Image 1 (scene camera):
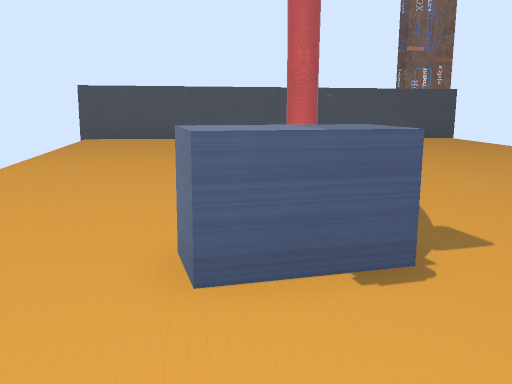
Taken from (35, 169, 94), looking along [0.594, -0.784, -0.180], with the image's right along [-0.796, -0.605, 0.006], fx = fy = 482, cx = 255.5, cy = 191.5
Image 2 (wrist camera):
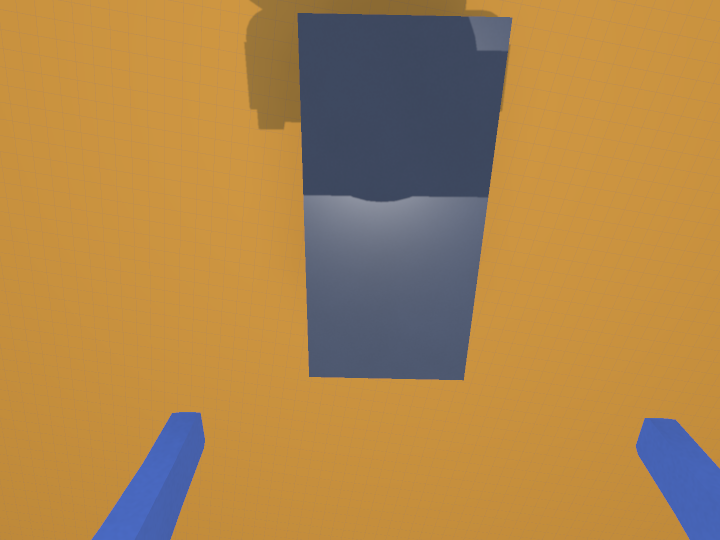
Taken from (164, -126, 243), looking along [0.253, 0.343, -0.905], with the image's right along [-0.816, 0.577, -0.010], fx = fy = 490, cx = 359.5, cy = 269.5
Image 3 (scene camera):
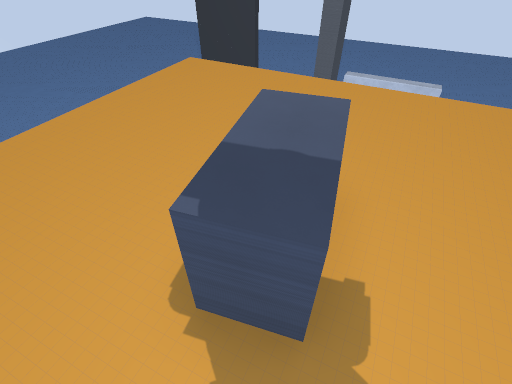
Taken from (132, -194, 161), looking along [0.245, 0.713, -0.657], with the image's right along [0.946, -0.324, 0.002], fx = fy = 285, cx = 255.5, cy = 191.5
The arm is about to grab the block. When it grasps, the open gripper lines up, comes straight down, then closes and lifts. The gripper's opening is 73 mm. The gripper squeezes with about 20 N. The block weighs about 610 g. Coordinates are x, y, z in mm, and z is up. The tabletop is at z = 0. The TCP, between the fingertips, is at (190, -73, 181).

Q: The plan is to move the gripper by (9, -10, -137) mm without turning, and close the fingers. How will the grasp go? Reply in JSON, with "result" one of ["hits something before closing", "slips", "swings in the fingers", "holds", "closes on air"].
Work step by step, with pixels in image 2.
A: Open fingertips: (269, 187) and (444, 189)
Their height above the table: 43 mm
Way in: a finger hits the block at (470, 210).
Answer: {"result": "hits something before closing"}
